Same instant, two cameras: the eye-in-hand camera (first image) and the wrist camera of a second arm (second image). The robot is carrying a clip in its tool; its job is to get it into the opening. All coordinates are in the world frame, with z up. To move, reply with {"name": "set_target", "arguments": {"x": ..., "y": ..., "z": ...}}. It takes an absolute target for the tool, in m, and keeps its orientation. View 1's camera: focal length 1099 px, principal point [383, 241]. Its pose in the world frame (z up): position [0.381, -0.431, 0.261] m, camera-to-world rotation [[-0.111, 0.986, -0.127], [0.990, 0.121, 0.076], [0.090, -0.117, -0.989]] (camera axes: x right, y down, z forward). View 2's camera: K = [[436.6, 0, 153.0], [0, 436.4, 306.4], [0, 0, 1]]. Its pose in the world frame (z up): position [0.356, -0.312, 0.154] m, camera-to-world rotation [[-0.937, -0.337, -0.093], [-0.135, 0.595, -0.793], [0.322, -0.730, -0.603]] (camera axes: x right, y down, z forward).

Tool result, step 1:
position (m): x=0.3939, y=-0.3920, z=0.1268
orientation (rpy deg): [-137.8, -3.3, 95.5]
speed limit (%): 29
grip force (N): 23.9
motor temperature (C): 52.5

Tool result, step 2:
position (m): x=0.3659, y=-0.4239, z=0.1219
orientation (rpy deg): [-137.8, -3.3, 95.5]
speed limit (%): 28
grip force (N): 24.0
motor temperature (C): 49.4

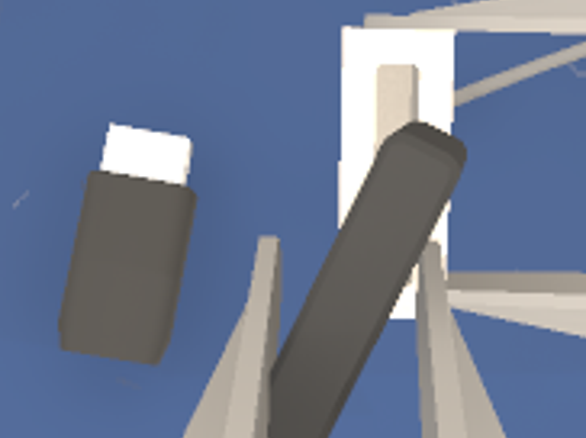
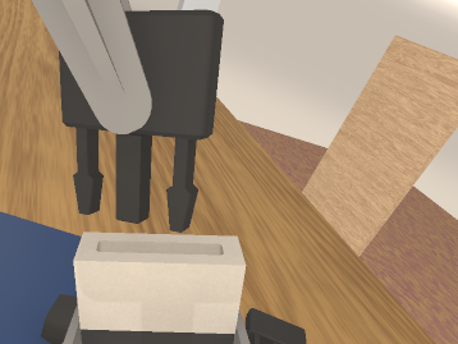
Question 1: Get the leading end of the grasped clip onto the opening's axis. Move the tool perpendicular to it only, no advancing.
{"name": "set_target", "arguments": {"x": 0.3588, "y": -0.4244, "z": 0.1242}}
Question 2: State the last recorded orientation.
[-137.8, -3.3, 95.5]
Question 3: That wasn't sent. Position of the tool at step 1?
x=0.3939, y=-0.3920, z=0.1268
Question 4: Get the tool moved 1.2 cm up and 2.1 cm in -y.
{"name": "set_target", "arguments": {"x": 0.3659, "y": -0.4449, "z": 0.1339}}
